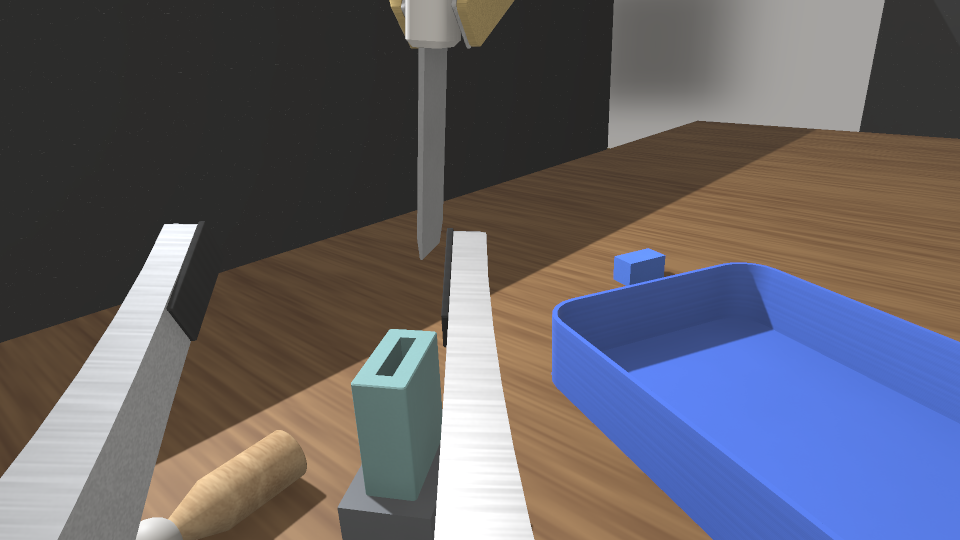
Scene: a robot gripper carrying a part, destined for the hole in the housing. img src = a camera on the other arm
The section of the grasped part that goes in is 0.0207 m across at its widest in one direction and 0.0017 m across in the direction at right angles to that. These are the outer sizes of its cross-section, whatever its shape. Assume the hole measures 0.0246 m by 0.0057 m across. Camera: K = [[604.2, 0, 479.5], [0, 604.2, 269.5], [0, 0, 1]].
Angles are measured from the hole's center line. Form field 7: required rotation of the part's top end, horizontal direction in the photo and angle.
Left, 5°
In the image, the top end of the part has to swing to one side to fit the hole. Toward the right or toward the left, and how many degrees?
Toward the left, 5°
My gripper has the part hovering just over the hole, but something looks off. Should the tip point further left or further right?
Further right.
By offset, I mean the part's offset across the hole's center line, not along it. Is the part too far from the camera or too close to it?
Too far from the camera, by 19 mm.
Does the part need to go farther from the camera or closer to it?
Closer to the camera, by 19 mm.
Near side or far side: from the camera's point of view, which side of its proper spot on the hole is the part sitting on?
Far side
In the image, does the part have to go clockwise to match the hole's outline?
No.
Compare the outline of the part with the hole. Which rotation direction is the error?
Clockwise
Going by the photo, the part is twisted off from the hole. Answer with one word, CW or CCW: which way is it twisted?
CW
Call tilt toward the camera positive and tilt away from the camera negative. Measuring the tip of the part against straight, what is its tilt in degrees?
-2°
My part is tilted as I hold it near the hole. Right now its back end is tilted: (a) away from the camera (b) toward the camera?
b
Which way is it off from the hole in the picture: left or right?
Right
